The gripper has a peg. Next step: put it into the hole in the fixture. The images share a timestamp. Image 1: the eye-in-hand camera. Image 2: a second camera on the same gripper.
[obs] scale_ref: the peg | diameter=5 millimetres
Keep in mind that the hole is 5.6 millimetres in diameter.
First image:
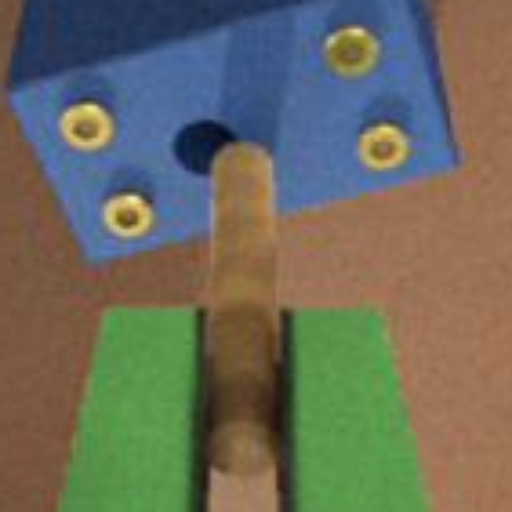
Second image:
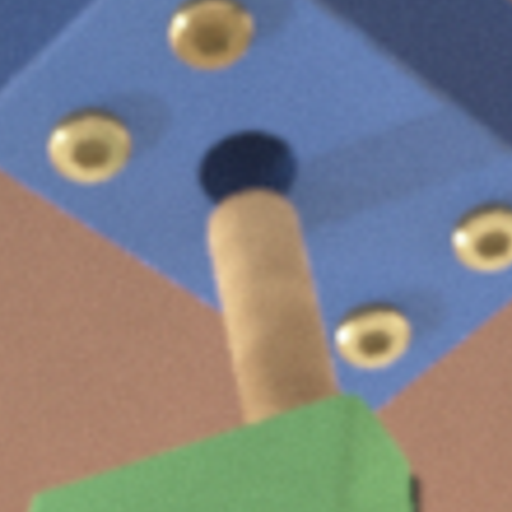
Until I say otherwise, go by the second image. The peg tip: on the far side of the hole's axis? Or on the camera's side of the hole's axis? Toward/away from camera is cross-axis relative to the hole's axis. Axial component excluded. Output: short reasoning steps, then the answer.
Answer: The second image: tip at (251, 219), hole at (248, 171)
The first image: tip at (242, 163), hole at (206, 148)
Let g be the gap along the axis, d the offset away from the second image's camera, and s the offset to the right in the second image
s ≈ -0.4 mm
In the second image it looks 2.7 mm out along the axis: 0.62 g + 0.78 d = 2.7
In the first image it looks 3.1 mm across the axis (right is positive): 0.97 d + 0.25 s = 3.1
Solving: g = 0.2 mm, d = 3.3 mm
Answer: far side
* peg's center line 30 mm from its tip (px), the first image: (243, 413)
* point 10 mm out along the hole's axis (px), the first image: (203, 219)
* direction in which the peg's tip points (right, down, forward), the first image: [0.00, -0.62, 0.79]
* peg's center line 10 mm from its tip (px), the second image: (277, 338)
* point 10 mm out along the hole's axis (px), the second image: (274, 288)
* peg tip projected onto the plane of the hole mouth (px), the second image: (251, 217)
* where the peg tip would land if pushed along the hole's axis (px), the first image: (242, 162)

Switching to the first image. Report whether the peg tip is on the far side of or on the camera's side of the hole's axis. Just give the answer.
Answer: far side

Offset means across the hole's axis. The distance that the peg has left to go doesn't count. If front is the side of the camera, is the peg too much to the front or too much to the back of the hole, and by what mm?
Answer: Too much to the back, 1.3 mm.
